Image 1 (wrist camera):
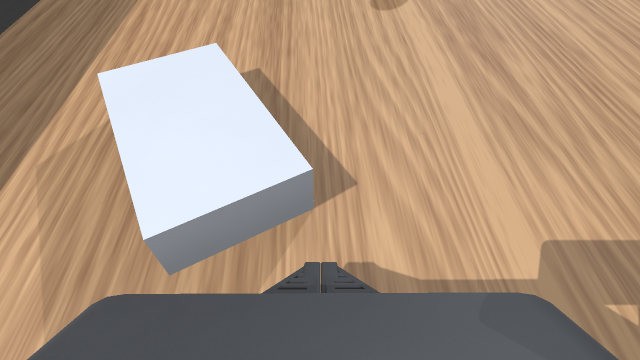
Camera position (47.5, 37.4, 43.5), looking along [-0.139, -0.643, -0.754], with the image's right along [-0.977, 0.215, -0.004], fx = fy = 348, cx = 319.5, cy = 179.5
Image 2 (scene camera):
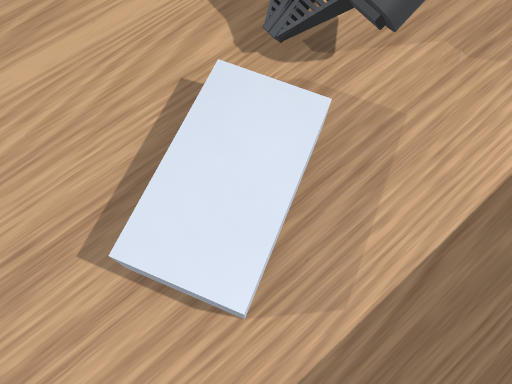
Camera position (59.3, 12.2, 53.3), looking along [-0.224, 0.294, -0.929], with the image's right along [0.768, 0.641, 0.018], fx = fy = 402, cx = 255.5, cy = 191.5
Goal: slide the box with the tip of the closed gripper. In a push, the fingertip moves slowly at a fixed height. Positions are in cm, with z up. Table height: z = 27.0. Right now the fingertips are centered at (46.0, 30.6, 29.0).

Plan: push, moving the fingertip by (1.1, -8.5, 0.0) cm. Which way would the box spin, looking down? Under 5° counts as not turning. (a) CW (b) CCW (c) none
b

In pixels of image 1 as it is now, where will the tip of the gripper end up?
(271, 151)

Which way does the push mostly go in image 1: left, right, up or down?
up

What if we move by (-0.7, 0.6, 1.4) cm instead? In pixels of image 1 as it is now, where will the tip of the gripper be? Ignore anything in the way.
(341, 271)

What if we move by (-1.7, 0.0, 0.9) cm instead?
(359, 259)

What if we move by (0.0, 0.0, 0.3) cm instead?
(320, 272)

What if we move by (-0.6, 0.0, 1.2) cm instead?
(335, 261)

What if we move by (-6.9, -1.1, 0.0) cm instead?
(453, 228)
